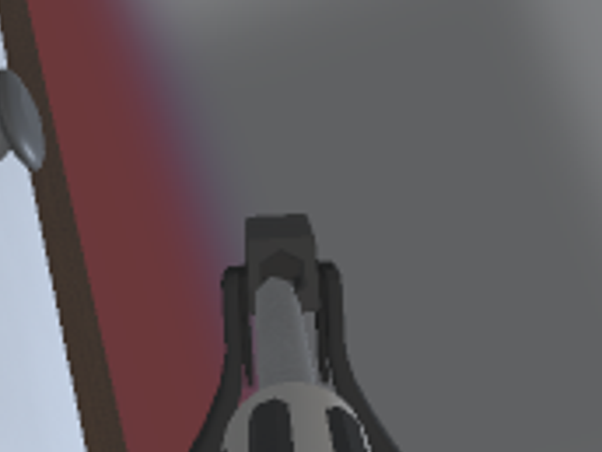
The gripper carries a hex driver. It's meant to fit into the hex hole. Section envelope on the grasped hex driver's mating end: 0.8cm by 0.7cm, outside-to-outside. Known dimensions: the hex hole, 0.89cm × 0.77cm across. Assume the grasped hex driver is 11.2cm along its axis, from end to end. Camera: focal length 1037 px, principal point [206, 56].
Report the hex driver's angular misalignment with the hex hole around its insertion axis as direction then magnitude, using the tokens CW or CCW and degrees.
CCW 12

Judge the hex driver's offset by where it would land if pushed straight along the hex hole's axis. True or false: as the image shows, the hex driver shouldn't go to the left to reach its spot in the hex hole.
True

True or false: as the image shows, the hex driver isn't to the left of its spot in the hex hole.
False
